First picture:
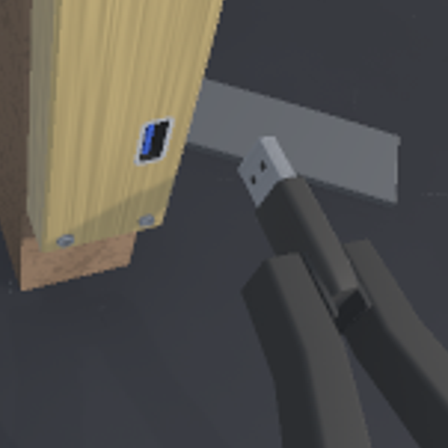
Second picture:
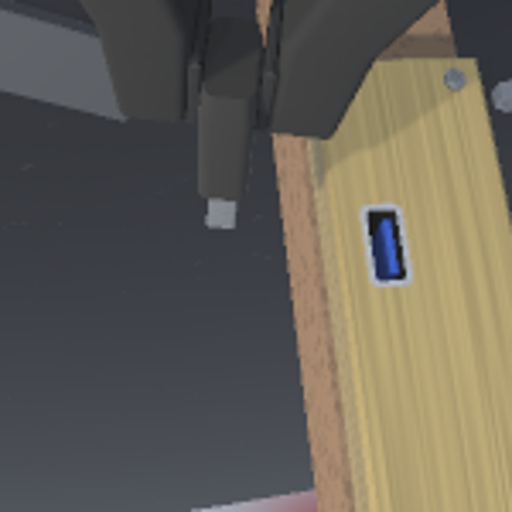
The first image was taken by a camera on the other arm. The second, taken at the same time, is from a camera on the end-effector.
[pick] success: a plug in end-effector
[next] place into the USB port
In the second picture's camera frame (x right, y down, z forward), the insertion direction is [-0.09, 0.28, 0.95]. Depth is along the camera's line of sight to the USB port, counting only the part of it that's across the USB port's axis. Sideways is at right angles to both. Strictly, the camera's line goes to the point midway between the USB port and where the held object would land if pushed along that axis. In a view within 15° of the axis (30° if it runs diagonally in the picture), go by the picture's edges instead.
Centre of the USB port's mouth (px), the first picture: (153, 141)
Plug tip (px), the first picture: (255, 152)
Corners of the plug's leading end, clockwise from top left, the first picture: (258, 136), (273, 135), (251, 166), (236, 168)
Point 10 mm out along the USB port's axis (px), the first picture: (171, 179)
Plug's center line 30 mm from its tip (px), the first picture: (313, 263)
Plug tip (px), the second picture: (224, 195)
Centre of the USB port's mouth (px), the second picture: (386, 244)
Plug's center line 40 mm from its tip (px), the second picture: (232, 56)
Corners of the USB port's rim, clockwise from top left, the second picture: (365, 210), (395, 209), (407, 279), (376, 281)
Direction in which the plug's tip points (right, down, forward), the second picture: [-0.07, 0.32, 0.95]
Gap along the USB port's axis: 2.0 mm
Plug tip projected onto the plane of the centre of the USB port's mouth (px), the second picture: (223, 200)
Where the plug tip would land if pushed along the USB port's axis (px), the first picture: (251, 145)
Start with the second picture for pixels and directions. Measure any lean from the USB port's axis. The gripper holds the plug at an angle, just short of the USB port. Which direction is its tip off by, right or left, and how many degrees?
Right, 2 degrees
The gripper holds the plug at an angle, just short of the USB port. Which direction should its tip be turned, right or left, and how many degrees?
Left, 2 degrees
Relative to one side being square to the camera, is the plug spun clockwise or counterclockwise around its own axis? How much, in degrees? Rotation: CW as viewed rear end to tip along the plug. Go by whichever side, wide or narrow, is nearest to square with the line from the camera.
Clockwise, 3°
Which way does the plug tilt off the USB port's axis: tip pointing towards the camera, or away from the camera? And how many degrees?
Towards, 1°
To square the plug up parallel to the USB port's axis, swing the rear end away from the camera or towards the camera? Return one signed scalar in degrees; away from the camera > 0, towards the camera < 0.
-1
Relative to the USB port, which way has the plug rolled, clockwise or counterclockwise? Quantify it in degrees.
Clockwise, 11°
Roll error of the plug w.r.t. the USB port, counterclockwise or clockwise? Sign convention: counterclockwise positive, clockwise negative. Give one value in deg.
-11
